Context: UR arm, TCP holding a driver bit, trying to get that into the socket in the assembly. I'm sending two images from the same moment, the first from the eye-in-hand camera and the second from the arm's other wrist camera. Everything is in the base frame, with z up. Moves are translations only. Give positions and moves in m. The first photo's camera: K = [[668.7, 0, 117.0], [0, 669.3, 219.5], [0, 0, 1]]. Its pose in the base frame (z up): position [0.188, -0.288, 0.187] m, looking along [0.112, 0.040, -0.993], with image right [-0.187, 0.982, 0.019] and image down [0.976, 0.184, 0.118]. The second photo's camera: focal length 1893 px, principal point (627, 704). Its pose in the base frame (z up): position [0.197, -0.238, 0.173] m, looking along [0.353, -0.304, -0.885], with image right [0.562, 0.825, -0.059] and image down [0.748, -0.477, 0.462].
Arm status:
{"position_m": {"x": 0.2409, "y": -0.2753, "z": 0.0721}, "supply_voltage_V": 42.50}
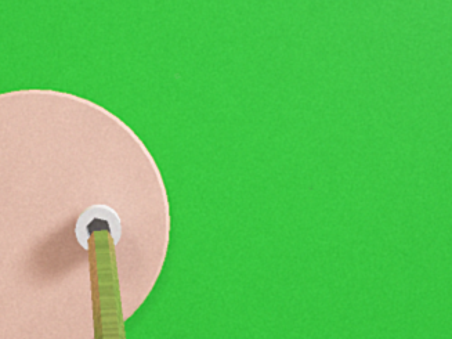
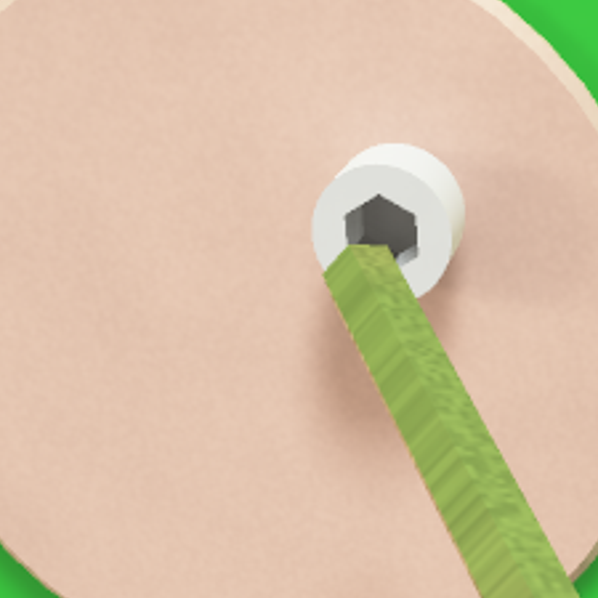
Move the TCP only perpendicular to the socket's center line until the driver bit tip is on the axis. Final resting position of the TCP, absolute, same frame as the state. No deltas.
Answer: {"x": 0.2408, "y": -0.2759, "z": 0.0721}
